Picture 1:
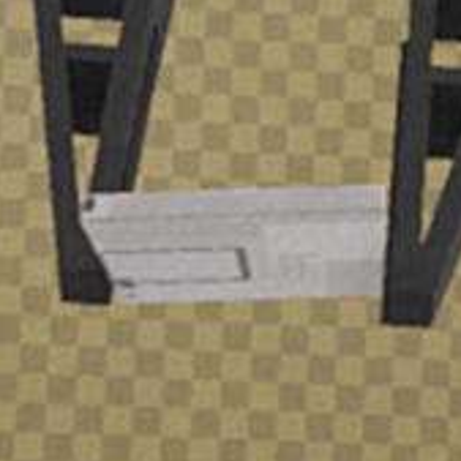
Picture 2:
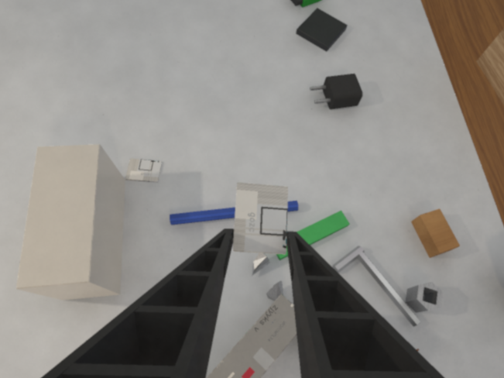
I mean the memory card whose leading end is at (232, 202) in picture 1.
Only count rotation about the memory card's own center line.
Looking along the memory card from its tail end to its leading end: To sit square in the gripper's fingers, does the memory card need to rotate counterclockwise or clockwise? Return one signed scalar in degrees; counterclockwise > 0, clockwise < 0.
+6

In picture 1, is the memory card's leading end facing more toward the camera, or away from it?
toward

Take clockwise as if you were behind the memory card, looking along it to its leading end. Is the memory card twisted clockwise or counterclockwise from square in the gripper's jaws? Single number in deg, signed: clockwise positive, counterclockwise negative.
+6

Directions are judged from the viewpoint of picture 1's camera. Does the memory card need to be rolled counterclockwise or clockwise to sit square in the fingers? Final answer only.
clockwise

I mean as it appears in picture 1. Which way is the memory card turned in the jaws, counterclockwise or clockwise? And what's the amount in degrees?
6 degrees counterclockwise
